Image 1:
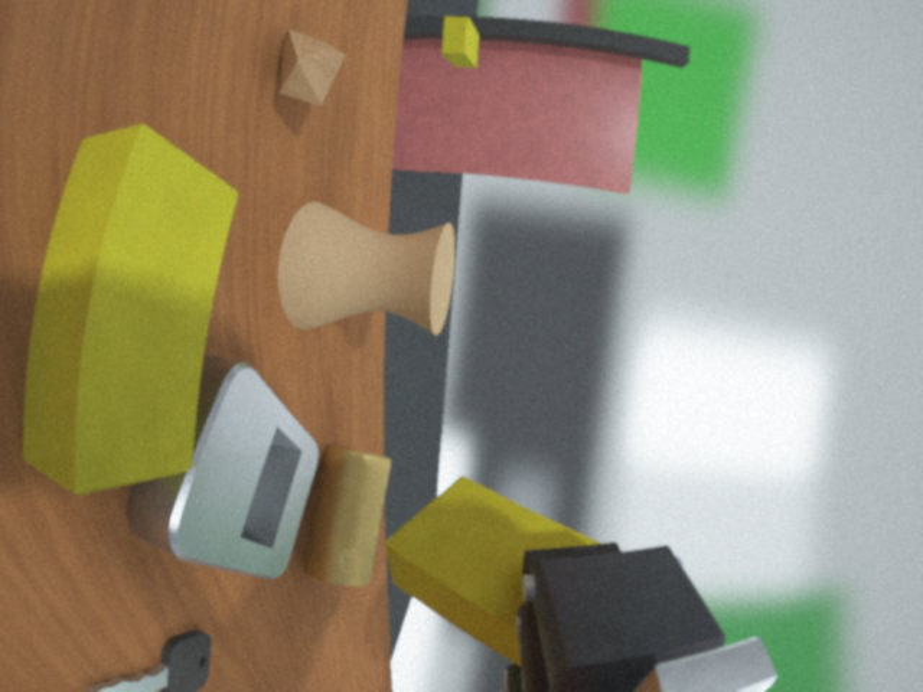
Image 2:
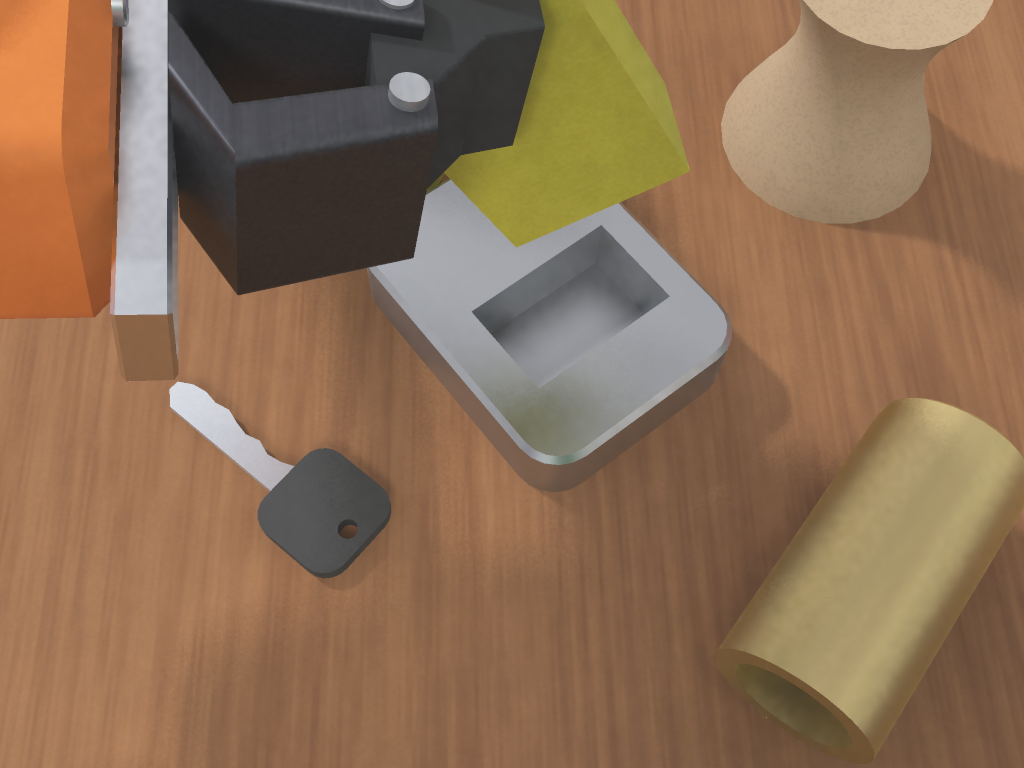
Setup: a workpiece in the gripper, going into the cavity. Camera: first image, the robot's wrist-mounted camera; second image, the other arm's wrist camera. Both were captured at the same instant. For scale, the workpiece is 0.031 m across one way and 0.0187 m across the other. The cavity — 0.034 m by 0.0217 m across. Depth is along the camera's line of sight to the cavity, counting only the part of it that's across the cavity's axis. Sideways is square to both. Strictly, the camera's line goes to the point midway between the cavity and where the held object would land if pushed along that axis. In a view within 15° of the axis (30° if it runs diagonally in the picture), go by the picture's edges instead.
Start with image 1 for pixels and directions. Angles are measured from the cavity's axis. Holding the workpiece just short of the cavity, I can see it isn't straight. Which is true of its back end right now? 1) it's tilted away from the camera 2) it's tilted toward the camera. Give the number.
2

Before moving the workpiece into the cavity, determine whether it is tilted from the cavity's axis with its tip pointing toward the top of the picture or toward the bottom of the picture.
Up

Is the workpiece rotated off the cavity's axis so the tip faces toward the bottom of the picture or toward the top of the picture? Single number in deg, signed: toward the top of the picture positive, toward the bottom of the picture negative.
19

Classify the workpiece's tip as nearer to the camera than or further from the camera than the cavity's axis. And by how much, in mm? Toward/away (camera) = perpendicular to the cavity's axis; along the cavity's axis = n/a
Further, 1.4 mm

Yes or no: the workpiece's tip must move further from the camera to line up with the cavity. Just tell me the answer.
No

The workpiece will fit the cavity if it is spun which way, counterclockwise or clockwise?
counterclockwise

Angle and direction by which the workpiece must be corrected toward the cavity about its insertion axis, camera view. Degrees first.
29° counterclockwise
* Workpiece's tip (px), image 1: [425, 528]
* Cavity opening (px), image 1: [273, 490]
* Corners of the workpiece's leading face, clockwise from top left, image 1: [384, 541], [458, 477], [458, 516], [392, 578]
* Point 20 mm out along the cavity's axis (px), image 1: [334, 507]
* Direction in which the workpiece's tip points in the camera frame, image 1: [-0.79, -0.28, 0.55]
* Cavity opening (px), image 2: [571, 303]
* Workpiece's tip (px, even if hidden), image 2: [592, 168]
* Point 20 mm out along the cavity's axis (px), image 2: [577, 250]
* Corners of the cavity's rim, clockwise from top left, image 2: [471, 311], [601, 224], [670, 296], [538, 388]
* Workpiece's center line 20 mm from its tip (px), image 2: [538, 98]
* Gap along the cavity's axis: 46.7 mm
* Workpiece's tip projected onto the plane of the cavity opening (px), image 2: [575, 308]
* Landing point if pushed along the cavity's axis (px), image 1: [275, 491]

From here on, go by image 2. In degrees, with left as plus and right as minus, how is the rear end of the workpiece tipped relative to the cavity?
+28°

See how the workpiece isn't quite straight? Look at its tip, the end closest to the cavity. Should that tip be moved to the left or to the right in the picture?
Left
